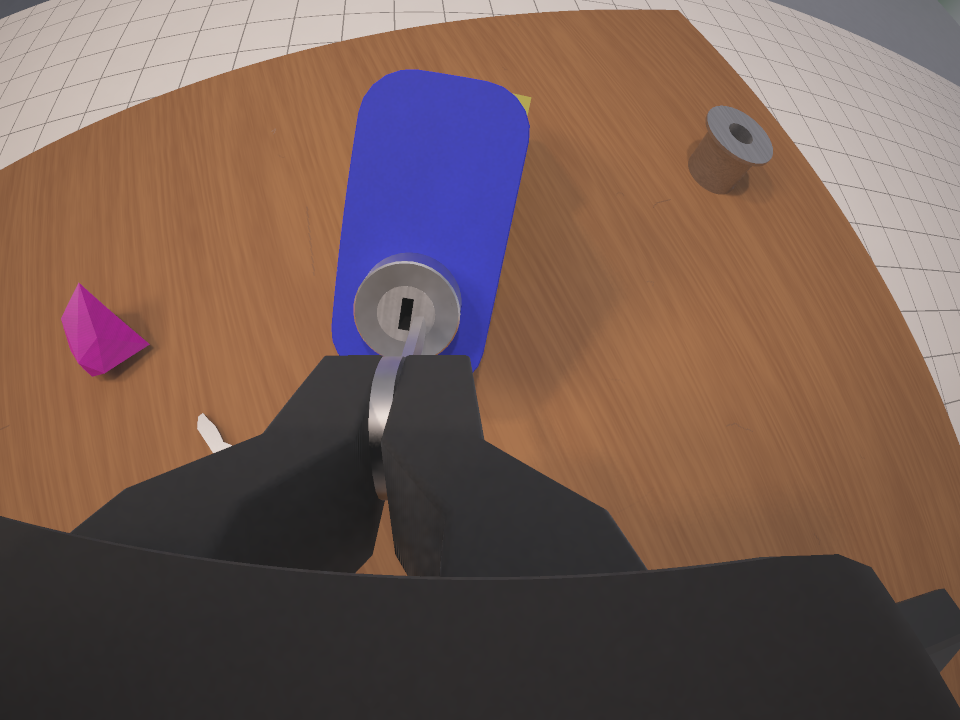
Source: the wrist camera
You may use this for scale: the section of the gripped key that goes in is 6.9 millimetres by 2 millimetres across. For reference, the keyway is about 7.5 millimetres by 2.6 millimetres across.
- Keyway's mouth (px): [405, 314]
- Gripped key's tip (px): [421, 326]
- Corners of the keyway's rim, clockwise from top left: [402, 297], [414, 299], [409, 330], [397, 328]
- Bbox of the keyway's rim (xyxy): [397, 297, 414, 330]
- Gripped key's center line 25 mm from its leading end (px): [406, 379]
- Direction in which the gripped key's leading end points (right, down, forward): [0.00, -0.42, 0.91]
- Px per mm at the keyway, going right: 4.6
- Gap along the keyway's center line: 1.7 mm
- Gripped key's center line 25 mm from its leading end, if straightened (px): [406, 379]
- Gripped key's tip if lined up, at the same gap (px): [404, 316]
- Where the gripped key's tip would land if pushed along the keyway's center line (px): [421, 324]
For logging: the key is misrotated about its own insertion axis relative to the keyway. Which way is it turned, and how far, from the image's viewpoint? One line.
counterclockwise 11.0 degrees
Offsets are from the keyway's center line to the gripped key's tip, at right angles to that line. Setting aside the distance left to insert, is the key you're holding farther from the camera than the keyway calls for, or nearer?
Farther
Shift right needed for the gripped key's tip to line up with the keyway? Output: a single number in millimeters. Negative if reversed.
-4.0
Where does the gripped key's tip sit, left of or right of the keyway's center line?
Right
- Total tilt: 0.0°
